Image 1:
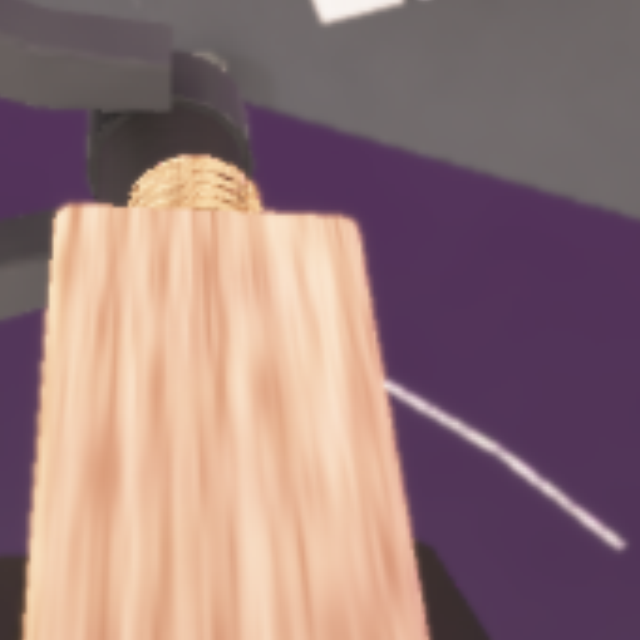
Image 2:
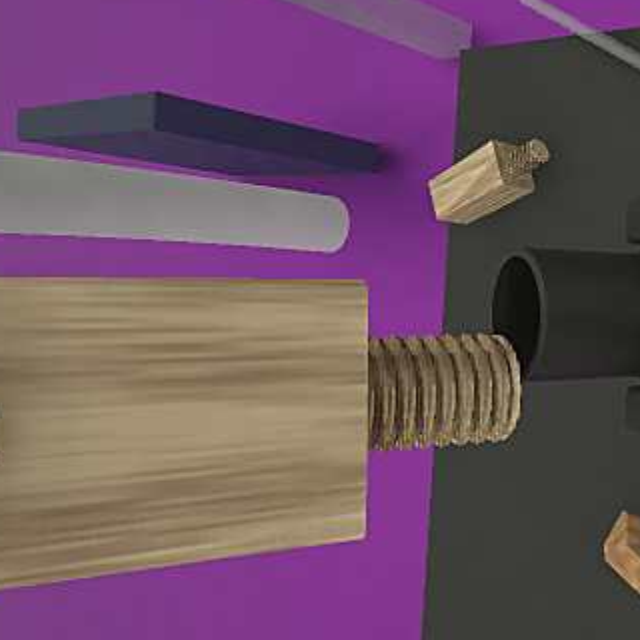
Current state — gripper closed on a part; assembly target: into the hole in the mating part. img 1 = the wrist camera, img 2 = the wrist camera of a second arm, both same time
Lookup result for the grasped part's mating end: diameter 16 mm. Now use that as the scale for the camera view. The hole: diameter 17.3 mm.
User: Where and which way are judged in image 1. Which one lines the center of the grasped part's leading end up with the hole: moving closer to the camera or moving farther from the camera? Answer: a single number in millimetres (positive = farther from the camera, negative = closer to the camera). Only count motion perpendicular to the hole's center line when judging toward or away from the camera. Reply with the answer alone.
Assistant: 10.4
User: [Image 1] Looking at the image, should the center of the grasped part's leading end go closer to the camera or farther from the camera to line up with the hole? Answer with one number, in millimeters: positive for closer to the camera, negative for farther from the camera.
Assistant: -10.4
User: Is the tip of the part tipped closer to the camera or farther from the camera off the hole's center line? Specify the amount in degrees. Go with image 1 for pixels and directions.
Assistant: 0 deg
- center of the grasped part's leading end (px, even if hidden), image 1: (193, 209)
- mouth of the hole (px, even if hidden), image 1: (176, 274)
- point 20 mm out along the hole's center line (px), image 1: (183, 384)
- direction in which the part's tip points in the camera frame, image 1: [-0.02, -0.47, 0.88]
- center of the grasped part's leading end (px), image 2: (500, 386)
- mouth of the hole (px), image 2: (514, 314)
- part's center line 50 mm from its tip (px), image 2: (66, 412)
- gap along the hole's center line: 1.6 mm
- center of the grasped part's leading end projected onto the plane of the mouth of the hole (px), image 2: (510, 386)
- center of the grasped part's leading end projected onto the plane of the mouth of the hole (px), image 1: (192, 201)
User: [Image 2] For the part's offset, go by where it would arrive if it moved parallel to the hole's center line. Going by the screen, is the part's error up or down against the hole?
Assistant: The error is down on the screen.
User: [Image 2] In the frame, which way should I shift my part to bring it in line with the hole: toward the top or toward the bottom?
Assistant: top
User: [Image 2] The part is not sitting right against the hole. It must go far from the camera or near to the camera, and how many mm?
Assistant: Near to the camera, by 2.1 mm.
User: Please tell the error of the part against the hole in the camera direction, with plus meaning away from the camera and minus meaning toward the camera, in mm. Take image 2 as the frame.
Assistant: +2.1 mm
